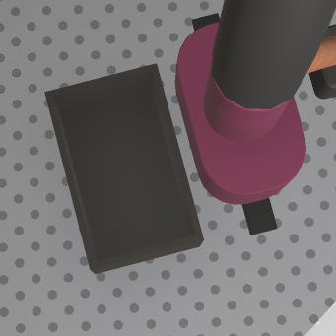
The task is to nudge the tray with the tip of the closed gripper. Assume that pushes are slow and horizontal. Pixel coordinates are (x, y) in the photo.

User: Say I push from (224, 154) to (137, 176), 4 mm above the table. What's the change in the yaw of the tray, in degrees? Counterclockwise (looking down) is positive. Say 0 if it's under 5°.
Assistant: 0
